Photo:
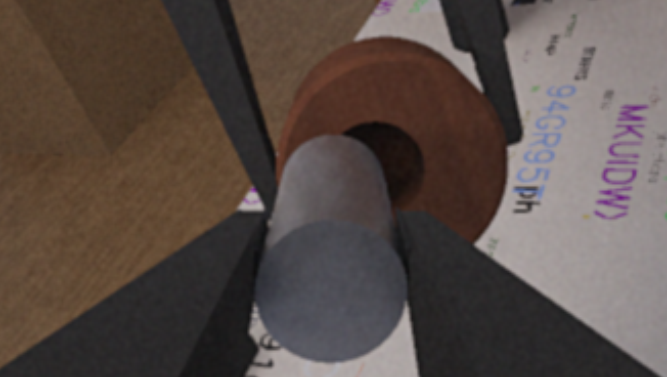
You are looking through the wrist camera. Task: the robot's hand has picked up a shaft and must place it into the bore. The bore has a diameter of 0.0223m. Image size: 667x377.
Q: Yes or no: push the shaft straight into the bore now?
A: No. Shift the shaft 9.0 mm to the right and 1.4 mm toward the top of the picture. Then guide it straight in.
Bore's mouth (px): (374, 170)
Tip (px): (333, 184)
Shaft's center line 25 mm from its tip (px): (332, 220)
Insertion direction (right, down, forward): [-0.07, -0.20, 0.98]
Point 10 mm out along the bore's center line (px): (376, 183)
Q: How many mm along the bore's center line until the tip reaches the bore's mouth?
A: Unclear from nearly end-on: probably 0 to 9 mm. A side view would help.
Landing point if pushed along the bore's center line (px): (333, 177)
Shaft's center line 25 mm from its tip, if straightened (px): (331, 221)
